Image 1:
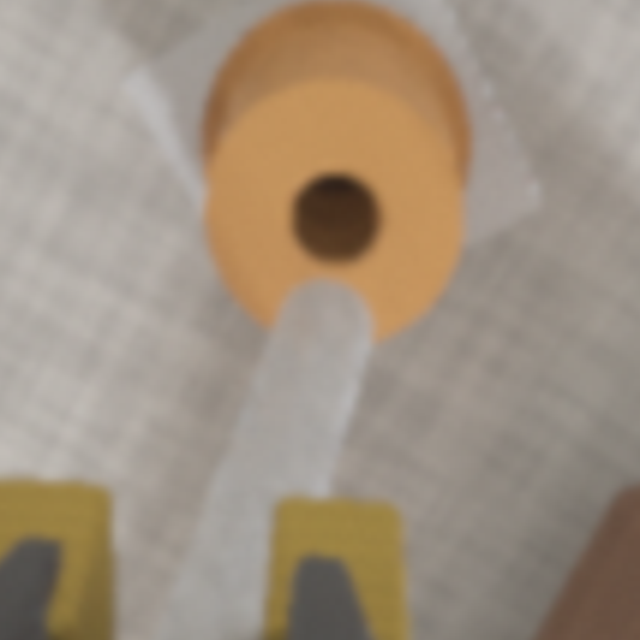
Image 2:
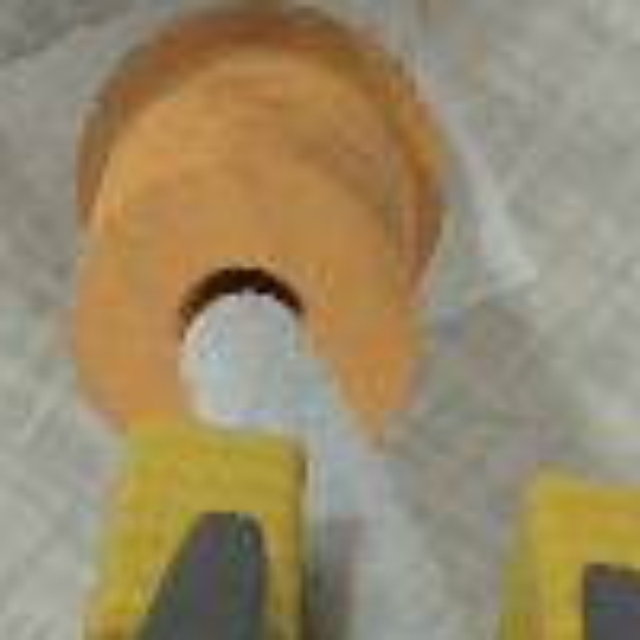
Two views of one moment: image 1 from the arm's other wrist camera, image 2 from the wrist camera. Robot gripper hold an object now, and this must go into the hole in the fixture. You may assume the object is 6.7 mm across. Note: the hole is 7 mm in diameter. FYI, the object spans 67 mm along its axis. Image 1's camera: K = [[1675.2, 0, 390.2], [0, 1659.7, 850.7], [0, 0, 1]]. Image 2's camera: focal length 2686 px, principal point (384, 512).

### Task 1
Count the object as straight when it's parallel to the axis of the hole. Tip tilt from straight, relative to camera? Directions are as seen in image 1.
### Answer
10° toward the camera.

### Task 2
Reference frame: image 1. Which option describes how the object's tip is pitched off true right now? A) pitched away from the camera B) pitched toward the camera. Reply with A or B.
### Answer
B

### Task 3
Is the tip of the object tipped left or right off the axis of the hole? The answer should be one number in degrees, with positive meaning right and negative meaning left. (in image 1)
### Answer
+8

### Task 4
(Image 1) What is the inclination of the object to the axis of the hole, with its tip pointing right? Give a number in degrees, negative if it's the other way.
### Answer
+8

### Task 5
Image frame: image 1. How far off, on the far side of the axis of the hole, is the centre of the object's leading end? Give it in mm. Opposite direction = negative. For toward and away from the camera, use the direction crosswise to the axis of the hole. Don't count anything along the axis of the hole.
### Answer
+3.9

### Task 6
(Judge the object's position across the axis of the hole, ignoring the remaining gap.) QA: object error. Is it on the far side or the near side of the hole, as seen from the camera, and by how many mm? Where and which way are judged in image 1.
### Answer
Far side, 3.9 mm
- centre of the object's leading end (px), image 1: (326, 324)
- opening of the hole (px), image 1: (334, 219)
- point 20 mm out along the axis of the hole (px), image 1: (332, 298)
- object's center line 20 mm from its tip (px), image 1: (276, 472)
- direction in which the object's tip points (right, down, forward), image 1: [0.13, -0.69, 0.71]
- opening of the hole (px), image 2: (243, 328)
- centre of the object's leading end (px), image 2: (246, 356)
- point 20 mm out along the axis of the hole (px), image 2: (224, 478)
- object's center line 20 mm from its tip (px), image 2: (295, 464)
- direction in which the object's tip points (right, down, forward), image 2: [-0.16, -0.29, 0.94]
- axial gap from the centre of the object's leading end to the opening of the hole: 13.3 mm
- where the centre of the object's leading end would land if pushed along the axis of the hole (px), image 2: (257, 265)
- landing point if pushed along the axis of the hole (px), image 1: (328, 270)

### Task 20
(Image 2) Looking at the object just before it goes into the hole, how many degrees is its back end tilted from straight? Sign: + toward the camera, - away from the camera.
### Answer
+10°

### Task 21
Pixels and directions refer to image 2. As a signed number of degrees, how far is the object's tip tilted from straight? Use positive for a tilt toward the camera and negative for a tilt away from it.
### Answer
-10°
